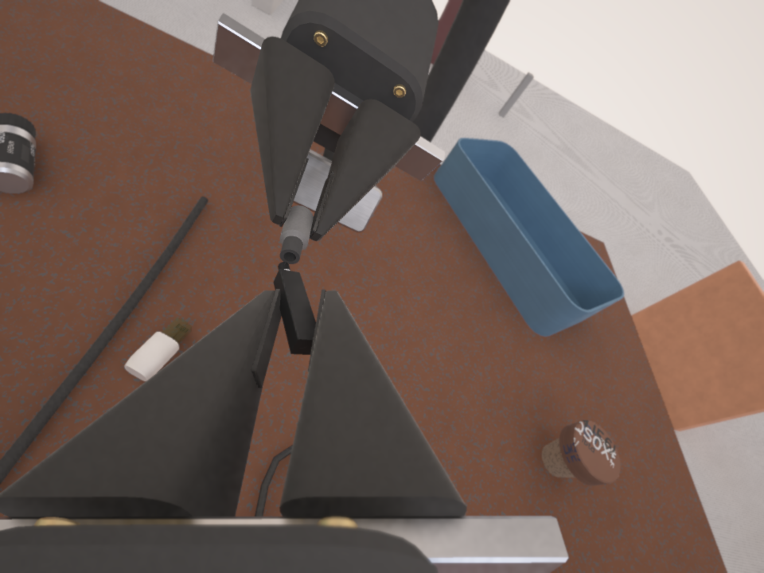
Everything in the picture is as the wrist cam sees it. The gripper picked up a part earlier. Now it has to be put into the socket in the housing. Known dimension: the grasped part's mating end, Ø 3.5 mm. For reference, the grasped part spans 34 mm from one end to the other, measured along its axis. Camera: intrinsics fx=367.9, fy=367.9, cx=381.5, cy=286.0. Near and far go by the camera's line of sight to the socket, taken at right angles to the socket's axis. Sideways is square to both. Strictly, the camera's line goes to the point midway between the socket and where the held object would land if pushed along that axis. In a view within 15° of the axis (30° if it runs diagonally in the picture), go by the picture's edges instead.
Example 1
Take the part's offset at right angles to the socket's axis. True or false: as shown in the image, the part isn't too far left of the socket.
False
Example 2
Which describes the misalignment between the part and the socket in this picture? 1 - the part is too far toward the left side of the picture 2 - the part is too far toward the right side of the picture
1
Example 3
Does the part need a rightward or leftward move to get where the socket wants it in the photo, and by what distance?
Rightward, 1.2 mm
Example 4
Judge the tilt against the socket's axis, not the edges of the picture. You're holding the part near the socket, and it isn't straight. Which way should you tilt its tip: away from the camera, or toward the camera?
toward
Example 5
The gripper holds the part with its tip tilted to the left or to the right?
The tip is tilted to the left.
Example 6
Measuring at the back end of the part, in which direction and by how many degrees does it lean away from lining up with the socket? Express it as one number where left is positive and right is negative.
-19°
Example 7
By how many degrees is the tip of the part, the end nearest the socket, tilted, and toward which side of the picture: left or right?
19° to the left
